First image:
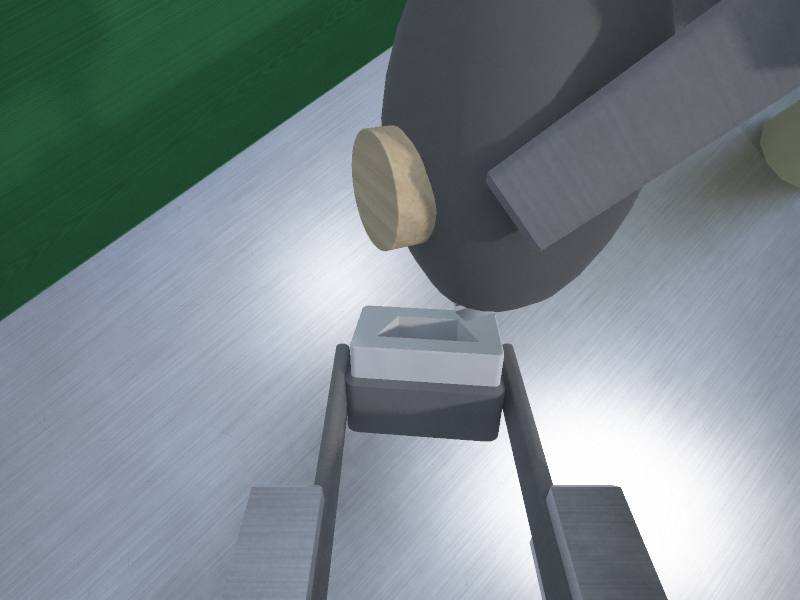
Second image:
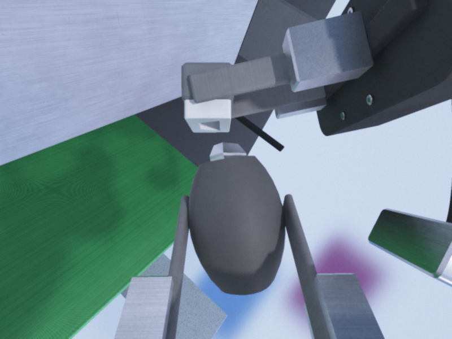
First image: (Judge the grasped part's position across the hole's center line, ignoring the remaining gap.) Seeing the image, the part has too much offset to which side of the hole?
The right
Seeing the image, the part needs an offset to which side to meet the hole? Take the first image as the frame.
The left
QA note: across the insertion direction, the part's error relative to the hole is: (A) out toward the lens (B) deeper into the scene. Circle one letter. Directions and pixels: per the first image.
A
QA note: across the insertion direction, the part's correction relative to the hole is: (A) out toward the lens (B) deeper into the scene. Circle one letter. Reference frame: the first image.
B
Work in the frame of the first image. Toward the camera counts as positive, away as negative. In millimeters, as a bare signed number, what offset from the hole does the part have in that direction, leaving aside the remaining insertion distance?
7.6
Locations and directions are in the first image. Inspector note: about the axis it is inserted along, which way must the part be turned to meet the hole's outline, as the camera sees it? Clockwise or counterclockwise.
clockwise
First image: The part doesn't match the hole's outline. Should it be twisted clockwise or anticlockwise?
clockwise
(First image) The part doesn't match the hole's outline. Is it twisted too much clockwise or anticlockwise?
anticlockwise
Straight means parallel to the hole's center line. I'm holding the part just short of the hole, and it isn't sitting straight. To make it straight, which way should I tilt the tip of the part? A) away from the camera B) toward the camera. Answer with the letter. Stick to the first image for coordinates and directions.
B
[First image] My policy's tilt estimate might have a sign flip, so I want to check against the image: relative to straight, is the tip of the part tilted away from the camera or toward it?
The tip is tilted away from the camera.
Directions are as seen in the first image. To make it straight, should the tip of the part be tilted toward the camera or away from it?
The tip should be tilted 9° toward the camera.
